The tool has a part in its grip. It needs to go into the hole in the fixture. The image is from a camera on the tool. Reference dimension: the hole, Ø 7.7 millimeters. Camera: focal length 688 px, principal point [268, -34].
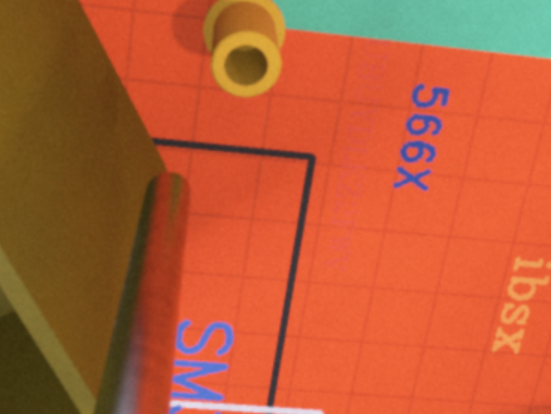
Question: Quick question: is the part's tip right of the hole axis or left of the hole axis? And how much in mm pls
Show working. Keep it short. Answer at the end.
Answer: Leading end at [168, 192], hole at [246, 65]
Gap along the axis ≈ 21.6 mm
Pushed straight in, it lands at [179, 124]
Its miss has a component of 62.8 px left
Scale that way ≈ 5.62 px/mm
Offset = 62.8 / 5.62 = 11.2 mm
Final answer: 11.2 mm left
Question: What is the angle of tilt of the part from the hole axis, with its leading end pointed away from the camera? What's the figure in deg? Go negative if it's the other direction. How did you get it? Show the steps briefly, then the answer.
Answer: If it were straight, the part would be seen about 33° from end-on
It's seen about 28° from end-on
Its back end leans 33 - 28 = 5° toward the camera, so its leading end points away from the camera
Final answer: +5
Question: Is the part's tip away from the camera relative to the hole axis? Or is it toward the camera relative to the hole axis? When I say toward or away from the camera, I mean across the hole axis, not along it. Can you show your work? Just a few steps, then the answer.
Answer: Leading end at [168, 192], hole at [246, 65]
Gap along the axis ≈ 21.6 mm
Pushed straight in, it lands at [179, 124]
Its miss has a component of 62.3 px away from the camera
Scale that way ≈ 5.17 px/mm
Offset = 62.3 / 5.17 = 12.1 mm
Final answer: away
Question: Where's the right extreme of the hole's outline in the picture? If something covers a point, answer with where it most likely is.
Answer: [267, 66]
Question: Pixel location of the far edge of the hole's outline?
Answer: [244, 85]
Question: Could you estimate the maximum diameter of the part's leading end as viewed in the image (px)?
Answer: 45
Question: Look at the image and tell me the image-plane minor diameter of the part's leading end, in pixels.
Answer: 42
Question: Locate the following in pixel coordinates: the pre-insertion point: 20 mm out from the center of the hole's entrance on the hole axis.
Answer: [248, 118]
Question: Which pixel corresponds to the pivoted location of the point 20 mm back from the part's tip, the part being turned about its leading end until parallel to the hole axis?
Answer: [153, 286]
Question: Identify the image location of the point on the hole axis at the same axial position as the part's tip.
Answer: [248, 123]
